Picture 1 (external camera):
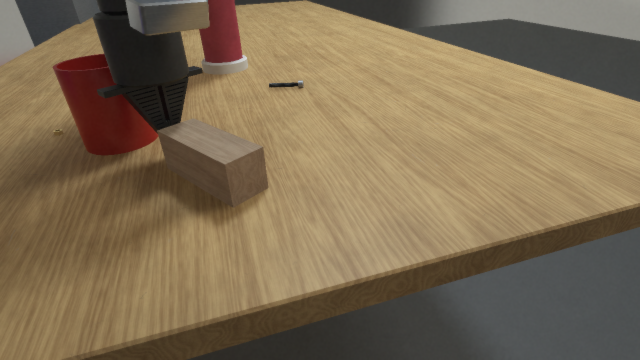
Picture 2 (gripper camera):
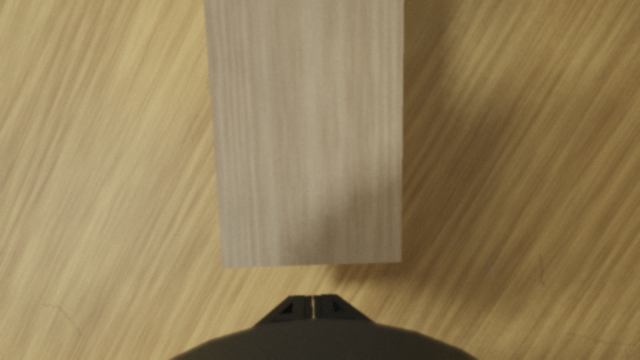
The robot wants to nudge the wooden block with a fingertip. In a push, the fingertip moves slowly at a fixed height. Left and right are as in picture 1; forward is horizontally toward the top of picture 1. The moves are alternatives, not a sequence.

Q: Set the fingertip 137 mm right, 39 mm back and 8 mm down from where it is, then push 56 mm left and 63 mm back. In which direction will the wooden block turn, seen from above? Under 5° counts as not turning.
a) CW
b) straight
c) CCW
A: a

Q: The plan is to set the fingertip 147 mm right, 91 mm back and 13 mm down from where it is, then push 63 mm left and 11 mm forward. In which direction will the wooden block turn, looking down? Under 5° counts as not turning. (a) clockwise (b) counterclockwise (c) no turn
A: a

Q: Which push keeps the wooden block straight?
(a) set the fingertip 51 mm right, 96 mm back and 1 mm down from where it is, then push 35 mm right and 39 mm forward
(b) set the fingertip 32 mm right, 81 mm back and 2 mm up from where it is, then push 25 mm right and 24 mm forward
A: (b)

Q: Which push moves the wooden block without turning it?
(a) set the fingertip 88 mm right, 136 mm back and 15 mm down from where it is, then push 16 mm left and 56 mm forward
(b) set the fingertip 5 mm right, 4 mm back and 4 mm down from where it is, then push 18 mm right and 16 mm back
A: (b)

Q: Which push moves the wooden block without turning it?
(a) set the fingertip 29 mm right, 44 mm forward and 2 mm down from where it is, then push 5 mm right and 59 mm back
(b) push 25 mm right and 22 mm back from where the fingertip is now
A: (b)

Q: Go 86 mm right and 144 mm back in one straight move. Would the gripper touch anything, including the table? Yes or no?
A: Yes
